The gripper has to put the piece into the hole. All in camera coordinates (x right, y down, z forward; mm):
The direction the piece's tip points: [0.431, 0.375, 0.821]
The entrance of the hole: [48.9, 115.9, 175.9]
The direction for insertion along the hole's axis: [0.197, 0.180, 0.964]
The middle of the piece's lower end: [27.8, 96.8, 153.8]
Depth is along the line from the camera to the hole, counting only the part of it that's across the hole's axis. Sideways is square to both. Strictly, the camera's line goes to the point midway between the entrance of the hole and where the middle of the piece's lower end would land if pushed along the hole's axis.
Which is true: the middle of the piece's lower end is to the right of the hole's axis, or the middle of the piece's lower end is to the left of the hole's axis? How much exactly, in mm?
left, 15.3 mm

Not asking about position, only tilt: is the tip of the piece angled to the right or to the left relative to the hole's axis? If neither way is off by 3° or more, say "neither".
right

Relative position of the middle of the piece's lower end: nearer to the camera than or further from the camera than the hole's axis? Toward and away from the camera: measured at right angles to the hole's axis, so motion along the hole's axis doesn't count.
nearer

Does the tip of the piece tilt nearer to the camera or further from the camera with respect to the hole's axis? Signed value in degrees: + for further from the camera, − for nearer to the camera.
+13
